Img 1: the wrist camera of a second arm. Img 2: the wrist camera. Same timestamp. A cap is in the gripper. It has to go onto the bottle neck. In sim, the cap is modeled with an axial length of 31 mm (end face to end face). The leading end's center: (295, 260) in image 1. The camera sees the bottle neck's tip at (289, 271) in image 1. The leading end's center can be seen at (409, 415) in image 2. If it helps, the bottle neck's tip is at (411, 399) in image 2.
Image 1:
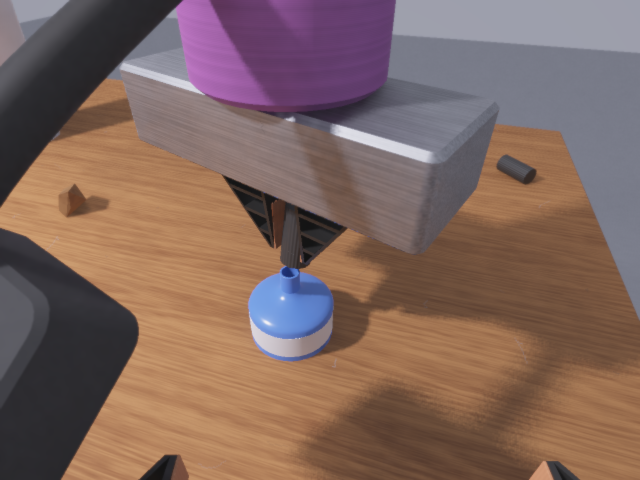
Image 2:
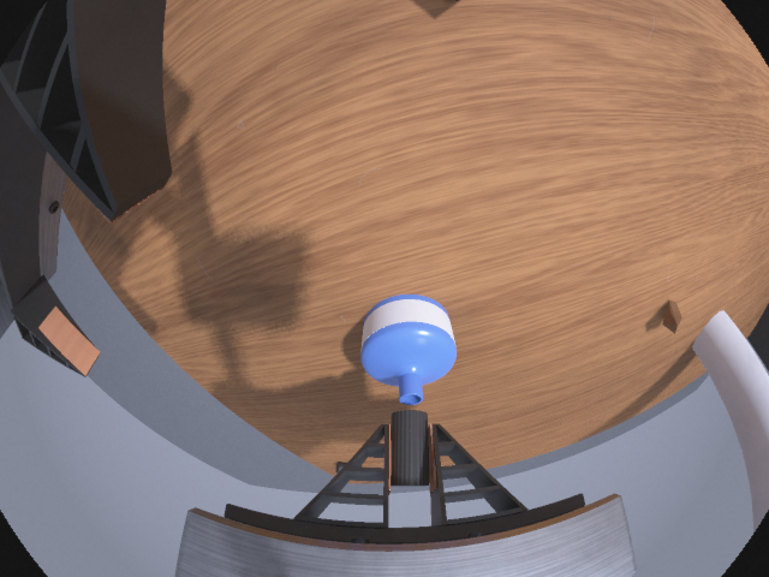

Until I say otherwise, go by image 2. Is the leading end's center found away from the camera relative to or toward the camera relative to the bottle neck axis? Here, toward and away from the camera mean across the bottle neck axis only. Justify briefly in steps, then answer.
Image 2: leading end at (409, 415), bottle neck at (411, 399)
Image 1: leading end at (295, 260), bottle neck at (289, 271)
Let g be the gap along the axis, d the offset away from image 2's camera, and s the offset to the right in image 2
s ≈ -1.2 mm
In image 2 it looks 6.7 mm out along the axis: 0.87 g + 0.49 d = 6.7
In image 1 it looks 3.2 mm across the axis (right is positive): 0.57 d - 0.82 s = 3.2
Solving: g = 5.5 mm, d = 3.9 mm
Answer: away

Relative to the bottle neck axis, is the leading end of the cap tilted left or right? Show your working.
Leading end at (409, 415)
30 mm back along its center line: (409, 482)
If it were straight, that would be at (412, 481)
The difference has a component of 3.0 px left
At about 2.58 px/mm, that's 3.0 / 2.58 = 1.2 mm
Its tail end leans asin(1.2 / 30) = 2° that way, so its leading end points right
Answer: right

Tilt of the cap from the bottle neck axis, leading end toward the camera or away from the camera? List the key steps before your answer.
If it were straight, the cap would be seen about 64° from end-on
It's seen about 74° from end-on
Its tail end leans 74 - 64 = 10° away from the camera, so its leading end points toward the camera
Answer: toward
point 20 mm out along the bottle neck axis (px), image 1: (288, 241)
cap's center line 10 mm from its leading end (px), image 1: (297, 243)
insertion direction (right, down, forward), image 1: [-0.01, 0.78, 0.62]
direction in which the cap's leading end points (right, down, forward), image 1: [-0.13, 0.85, 0.50]
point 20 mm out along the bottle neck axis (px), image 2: (413, 442)
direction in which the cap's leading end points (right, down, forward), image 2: [0.03, -0.74, 0.67]
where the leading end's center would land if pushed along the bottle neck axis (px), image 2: (408, 404)
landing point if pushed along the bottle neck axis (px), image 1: (295, 268)

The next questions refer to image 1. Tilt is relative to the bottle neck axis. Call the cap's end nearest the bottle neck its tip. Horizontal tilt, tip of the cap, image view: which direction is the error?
Left

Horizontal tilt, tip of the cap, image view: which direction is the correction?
Right
